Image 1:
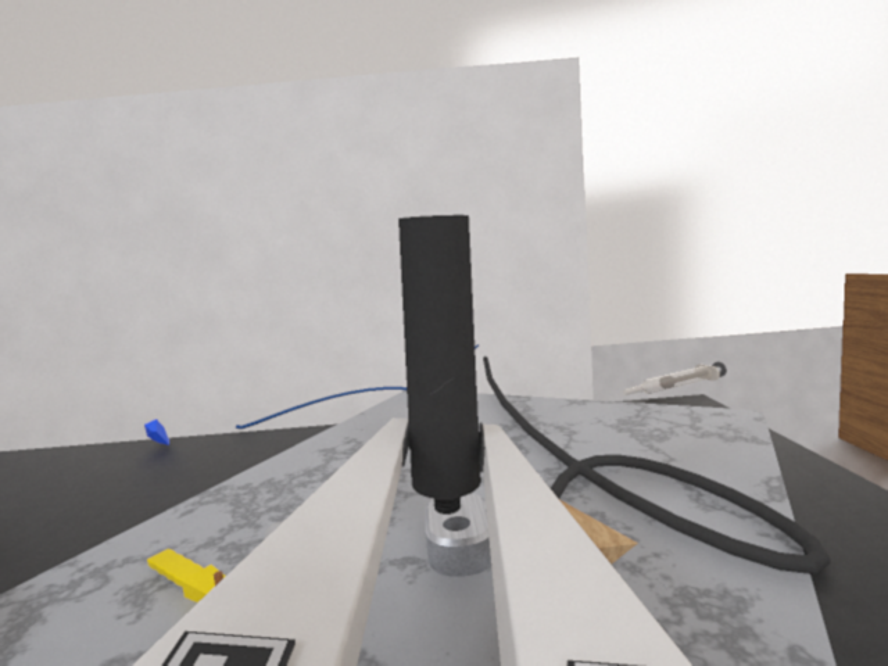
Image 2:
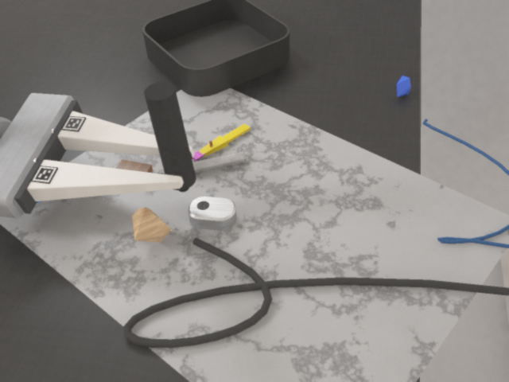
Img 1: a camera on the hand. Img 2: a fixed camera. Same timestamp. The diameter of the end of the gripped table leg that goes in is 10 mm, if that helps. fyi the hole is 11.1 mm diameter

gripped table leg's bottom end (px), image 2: (183, 188)
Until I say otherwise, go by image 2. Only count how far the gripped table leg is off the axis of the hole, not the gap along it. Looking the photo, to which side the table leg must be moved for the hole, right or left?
Right
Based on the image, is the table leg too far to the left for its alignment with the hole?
Yes
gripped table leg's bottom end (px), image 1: (447, 507)
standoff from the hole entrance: 15 mm
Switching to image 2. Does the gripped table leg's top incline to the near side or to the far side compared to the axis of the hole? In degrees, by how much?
near side, 1 deg
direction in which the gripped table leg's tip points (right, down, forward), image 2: [0.09, 0.70, 0.71]
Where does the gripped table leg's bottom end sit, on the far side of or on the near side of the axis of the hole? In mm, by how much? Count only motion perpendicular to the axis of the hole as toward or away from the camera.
far side, 9 mm
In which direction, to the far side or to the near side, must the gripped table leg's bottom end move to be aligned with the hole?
near side
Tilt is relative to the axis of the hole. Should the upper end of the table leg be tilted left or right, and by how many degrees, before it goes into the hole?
Right, 3 degrees
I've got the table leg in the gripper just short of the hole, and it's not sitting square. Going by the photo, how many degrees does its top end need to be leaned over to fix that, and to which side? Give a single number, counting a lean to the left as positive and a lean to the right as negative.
-3°
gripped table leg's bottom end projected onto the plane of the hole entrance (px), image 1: (451, 547)
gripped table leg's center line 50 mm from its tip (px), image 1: (441, 372)
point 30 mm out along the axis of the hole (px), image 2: (199, 179)
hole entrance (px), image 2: (203, 205)
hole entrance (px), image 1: (456, 523)
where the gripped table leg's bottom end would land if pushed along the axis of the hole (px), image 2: (186, 201)
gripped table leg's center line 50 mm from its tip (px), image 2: (172, 144)
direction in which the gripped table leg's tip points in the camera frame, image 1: [0.04, 0.98, 0.19]
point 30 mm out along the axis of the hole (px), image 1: (450, 451)
